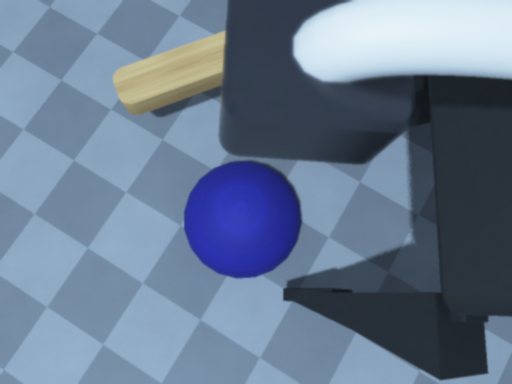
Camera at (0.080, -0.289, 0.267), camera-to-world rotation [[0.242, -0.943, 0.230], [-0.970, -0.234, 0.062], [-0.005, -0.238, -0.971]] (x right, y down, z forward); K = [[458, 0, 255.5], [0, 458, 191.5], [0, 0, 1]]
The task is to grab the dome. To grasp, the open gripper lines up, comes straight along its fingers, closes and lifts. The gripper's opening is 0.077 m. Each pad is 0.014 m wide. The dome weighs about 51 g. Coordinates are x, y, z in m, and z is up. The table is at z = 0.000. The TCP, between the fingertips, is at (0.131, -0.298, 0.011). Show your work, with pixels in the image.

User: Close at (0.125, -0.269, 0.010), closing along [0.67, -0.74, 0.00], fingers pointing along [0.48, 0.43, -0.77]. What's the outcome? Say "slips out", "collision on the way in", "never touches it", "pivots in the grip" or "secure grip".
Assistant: Open fingertips: (182, 249) and (302, 186)
Their height above the table: 0.010 m
Way in: clear.
The fingers overlap it by 0.027 m from their tips.
Width at the pads: 0.065 m
Once gripped, the pads press on it about 15° from head-on.
Weight: about 51 g
Center of mass: (241, 215)
The pads can hold that.
Answer: secure grip
